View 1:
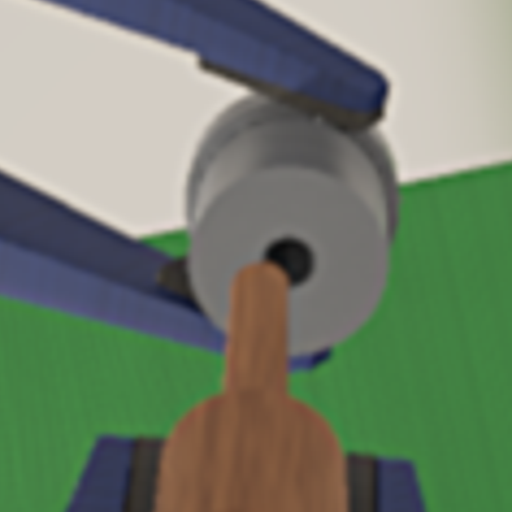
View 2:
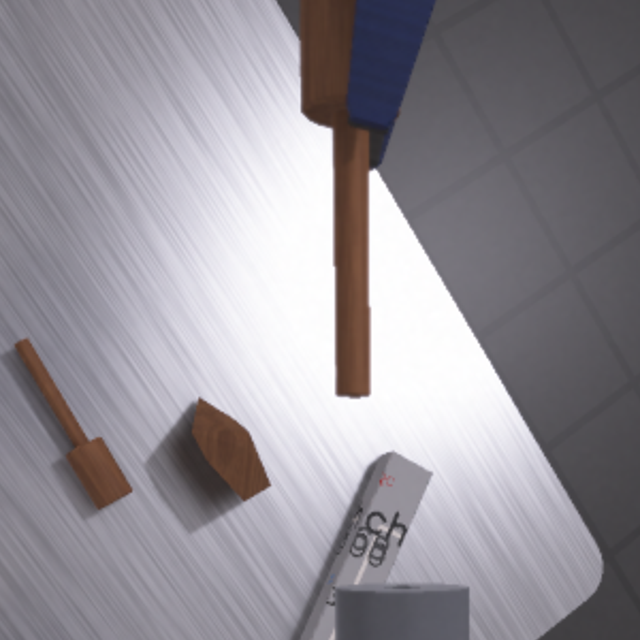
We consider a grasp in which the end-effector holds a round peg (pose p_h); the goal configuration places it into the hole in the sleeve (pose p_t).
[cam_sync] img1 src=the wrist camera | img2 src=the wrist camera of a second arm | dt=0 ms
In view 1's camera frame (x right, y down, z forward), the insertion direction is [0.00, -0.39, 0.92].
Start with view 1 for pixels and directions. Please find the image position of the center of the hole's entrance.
(288, 262)
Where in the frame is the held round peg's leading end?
(260, 289)
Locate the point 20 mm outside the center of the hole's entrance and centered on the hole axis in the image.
(283, 339)
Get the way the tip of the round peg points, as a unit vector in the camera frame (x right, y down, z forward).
[-0.02, -0.39, 0.92]
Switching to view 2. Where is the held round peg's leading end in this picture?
(353, 396)
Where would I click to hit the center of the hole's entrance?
(402, 587)
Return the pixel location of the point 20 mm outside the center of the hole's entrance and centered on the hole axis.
(401, 443)
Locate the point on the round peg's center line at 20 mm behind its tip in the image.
(351, 244)
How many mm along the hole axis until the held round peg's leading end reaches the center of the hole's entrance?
26.0 mm
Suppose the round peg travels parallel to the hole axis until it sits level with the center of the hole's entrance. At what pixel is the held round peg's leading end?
(355, 588)
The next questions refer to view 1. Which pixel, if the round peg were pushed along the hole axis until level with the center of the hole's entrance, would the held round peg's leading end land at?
(268, 192)
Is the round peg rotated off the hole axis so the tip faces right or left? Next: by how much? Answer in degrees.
1° left
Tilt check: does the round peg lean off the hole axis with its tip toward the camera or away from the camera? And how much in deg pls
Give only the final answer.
0°
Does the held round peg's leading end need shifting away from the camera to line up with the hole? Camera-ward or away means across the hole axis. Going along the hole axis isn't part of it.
Yes
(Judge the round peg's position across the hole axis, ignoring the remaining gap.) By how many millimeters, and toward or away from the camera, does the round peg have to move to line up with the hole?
6.8 mm away from the camera.
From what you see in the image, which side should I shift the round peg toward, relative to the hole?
The right
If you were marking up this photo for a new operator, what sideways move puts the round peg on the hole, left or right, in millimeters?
Right, 2.3 mm
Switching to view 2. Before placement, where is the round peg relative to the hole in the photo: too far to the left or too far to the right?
It's too far to the left.
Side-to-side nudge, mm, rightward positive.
6.5 mm
